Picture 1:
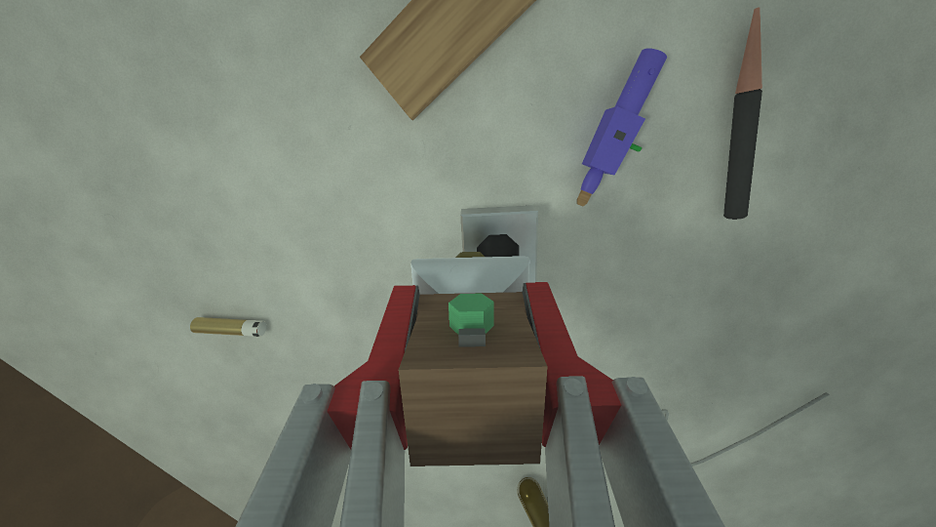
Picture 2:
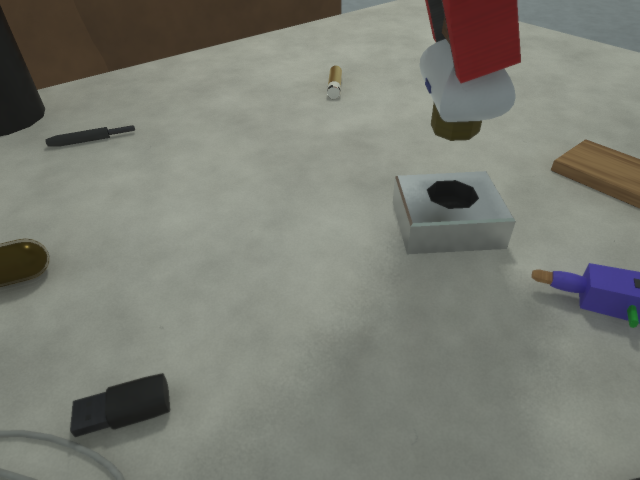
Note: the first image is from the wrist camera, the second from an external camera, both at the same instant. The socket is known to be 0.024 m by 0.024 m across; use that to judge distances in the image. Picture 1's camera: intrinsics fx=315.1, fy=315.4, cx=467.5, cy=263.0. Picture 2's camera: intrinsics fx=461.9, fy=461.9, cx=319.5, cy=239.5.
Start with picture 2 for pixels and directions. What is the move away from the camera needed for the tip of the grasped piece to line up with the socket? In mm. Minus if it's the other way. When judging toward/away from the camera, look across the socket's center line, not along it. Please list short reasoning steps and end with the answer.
Picture 2: tip at (454, 129), socket at (452, 194)
Picture 1: tip at (470, 272), socket at (498, 255)
Let g be the gap along the axis, d the offset away from picture 2's camera, and s the offset to the right in picture 2
s ≈ -4.6 mm
In picture 2 it looks 30.7 mm out along the axis: 0.83 g + 0.56 d + 0.01 s = 30.7
In picture 1 it looks -15.0 mm across the axis (right is positive): -0.84 d + 0.54 s = -15.0
Solving: g = 27.0 mm, d = 14.9 mm
Answer: -14.9
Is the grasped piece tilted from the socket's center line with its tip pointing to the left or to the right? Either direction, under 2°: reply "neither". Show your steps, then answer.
Tip at (454, 129)
20 mm back along its center line: (461, 90)
If it were straight, that would be at (461, 90)
The difference has a component of 0.1 px to the left
At about 2.25 px/mm, that's 0.1 / 2.25 = 0.0 mm
Its back end leans asin(0.0 / 20) = 0° that way
Answer: neither
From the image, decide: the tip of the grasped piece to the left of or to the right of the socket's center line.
Left
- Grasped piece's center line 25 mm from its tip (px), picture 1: (471, 294)
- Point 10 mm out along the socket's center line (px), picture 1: (499, 260)
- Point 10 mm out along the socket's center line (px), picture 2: (455, 177)
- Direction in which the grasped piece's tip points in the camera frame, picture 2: [0.04, 0.75, 0.66]
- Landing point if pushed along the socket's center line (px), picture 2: (446, 176)
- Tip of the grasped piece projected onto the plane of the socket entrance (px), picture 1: (470, 254)
